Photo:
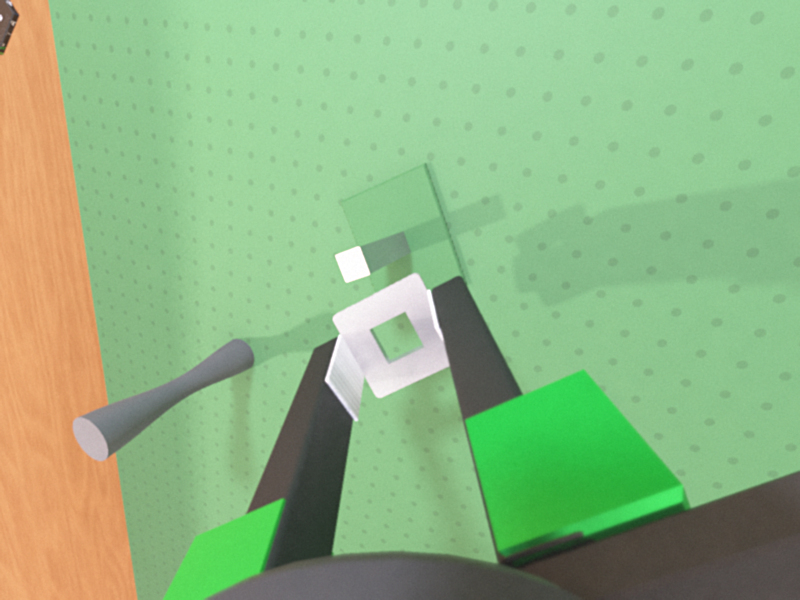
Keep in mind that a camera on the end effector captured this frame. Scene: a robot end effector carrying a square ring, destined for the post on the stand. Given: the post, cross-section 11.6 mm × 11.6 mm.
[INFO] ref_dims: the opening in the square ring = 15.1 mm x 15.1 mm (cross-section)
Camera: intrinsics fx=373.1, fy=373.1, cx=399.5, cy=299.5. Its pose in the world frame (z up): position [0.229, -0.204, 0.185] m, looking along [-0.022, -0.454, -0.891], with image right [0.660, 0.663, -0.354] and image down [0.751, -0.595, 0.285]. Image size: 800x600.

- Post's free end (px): [352, 264]
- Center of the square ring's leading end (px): [398, 334]
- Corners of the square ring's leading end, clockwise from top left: [334, 314], [418, 271], [462, 355], [379, 393]
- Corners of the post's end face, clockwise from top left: [335, 255], [359, 246], [369, 274], [346, 282]
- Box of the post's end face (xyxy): [335, 246, 369, 282]
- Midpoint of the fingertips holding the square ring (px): [394, 331]
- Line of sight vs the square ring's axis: 17°
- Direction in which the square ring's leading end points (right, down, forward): [0.10, -0.19, 0.98]
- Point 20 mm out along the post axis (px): [326, 276]
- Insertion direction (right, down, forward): [0.35, -0.29, 0.89]
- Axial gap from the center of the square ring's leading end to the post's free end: 0.008 m
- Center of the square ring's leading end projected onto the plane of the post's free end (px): [405, 327]
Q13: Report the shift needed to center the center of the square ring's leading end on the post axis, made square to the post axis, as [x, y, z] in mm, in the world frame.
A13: [-32.8, 0.5, 0.0]
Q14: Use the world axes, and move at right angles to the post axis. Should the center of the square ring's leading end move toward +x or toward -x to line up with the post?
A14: -x
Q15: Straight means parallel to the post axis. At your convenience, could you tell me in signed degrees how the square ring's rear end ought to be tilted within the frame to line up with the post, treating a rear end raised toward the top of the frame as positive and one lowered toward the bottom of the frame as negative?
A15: -7°
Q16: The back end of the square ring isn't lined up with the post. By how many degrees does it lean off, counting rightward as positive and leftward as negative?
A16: +15°
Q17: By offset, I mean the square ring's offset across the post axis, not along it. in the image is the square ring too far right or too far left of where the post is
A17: too far right
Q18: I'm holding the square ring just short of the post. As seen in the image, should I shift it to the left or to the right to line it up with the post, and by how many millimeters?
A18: To the left, 23 mm
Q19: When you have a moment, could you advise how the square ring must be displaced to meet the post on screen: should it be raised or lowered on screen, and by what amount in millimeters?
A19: Raised, 24 mm
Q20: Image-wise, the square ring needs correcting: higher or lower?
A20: Higher
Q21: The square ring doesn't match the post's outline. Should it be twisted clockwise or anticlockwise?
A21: clockwise
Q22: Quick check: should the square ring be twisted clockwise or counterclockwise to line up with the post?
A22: clockwise
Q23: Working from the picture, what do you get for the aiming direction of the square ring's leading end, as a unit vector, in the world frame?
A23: [-0.10, -0.27, -0.96]
